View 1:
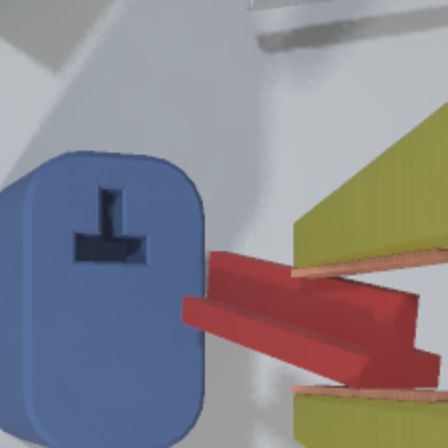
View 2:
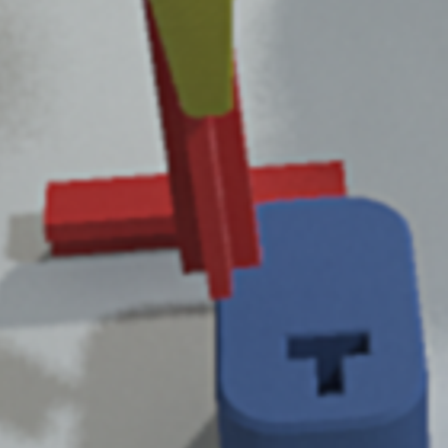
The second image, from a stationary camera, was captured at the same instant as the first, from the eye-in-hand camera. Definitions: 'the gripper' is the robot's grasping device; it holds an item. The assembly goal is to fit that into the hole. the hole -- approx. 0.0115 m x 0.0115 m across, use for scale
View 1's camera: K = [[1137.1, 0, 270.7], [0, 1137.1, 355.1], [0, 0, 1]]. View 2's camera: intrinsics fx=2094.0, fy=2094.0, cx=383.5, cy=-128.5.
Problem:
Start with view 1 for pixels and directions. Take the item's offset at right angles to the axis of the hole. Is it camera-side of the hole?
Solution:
No.

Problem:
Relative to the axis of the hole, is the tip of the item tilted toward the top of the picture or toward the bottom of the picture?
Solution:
up

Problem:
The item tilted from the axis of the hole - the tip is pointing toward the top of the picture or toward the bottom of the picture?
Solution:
up

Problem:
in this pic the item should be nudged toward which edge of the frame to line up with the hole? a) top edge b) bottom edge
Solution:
a

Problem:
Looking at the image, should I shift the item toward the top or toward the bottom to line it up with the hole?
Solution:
Shift it toward the top of the image.

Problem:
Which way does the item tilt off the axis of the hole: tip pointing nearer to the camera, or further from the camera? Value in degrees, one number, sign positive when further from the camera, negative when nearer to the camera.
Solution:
0

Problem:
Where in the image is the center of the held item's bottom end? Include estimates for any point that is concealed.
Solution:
[216, 287]

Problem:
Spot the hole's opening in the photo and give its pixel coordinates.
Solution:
[112, 225]

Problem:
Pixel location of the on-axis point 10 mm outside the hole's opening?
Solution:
[132, 218]

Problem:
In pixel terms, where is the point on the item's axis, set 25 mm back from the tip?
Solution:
[294, 309]

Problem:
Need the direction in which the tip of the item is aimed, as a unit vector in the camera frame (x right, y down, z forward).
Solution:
[-0.46, -0.18, 0.87]

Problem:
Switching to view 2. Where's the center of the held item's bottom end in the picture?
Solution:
[221, 277]

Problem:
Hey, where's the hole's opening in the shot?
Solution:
[327, 362]

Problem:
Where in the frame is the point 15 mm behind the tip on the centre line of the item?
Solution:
[208, 184]

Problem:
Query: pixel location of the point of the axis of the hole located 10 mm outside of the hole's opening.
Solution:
[324, 309]

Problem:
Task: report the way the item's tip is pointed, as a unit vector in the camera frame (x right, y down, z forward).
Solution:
[0.09, 0.92, 0.37]

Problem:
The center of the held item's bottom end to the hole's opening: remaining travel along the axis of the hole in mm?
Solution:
8 mm

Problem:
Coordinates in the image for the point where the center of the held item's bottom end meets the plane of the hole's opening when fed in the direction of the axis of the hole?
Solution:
[225, 320]

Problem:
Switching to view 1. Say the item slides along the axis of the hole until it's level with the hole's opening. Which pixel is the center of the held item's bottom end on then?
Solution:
[197, 289]

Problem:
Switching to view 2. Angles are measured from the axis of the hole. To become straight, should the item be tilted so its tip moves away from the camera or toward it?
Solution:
It should be tilted so its tip moves away from the camera.

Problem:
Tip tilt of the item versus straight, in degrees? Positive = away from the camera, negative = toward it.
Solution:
-10°
